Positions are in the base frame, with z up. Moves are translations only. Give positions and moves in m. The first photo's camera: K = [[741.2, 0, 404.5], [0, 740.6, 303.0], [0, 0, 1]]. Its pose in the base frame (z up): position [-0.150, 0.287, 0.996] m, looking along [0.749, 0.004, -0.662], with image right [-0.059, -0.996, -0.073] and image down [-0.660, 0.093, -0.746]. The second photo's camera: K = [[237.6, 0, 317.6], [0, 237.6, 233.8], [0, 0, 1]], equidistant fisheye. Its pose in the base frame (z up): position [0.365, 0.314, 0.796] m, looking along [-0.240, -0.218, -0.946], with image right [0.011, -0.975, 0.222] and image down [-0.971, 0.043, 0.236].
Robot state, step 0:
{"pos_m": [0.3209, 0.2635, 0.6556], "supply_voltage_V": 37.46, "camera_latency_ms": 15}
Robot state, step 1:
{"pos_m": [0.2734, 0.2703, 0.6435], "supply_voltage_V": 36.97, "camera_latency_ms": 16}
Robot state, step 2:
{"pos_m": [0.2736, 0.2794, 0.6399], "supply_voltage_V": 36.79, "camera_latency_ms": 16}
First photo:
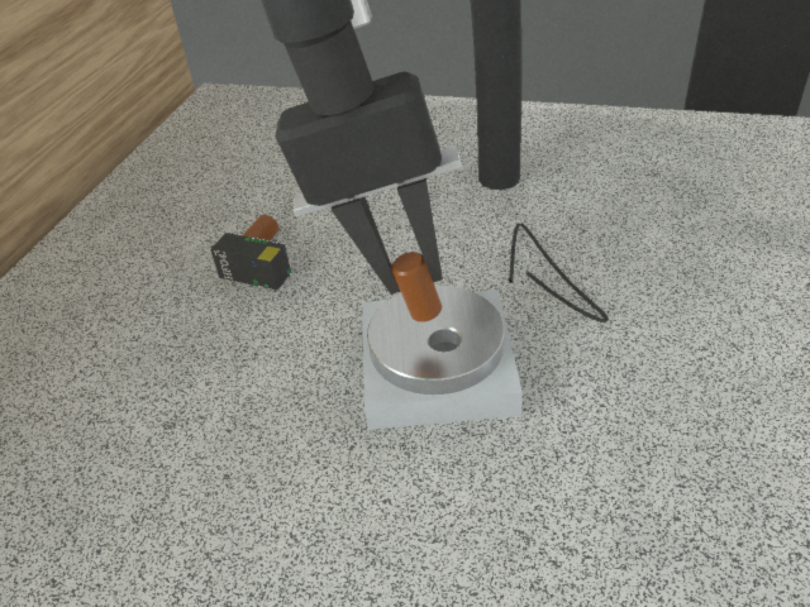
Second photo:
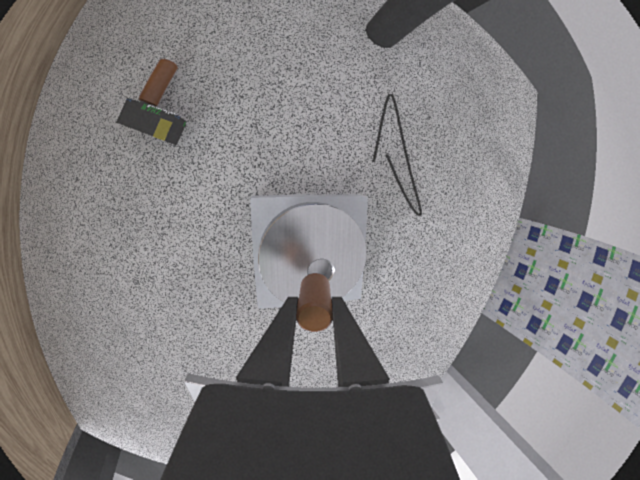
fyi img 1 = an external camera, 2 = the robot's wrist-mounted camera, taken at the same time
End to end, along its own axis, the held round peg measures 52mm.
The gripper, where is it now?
[0.2736, 0.2794, 0.6399]
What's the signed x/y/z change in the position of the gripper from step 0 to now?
[-0.0473, 0.0159, -0.0157]
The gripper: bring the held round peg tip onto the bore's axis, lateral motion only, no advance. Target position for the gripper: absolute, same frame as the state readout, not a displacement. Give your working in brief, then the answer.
Now at [0.2736, 0.2794, 0.6399]
Move by [-0.0008, -0.0123, 0.0000]
x: 0.2736 - 0.0008 = 0.2728
y: 0.2794 - 0.0123 = 0.2671
z: 0.6399 + 0.0000 = 0.6399
So: [0.2728, 0.2671, 0.6399]
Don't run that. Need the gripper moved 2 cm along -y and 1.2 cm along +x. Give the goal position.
[0.2856, 0.2594, 0.6399]
